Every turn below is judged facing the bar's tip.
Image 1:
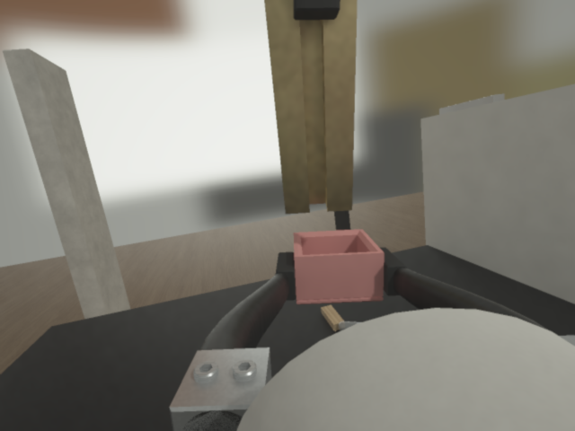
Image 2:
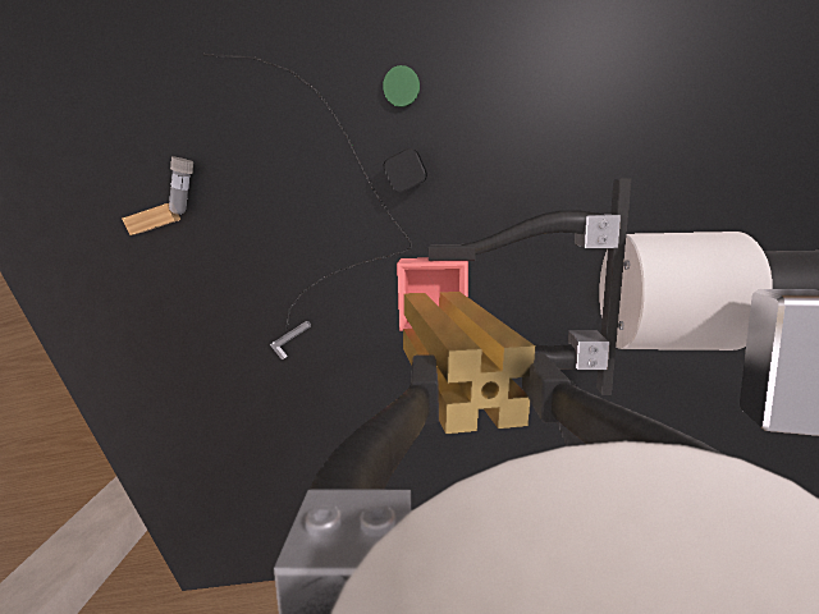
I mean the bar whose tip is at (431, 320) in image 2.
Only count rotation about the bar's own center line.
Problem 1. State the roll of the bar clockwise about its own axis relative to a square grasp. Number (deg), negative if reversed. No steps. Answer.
-2
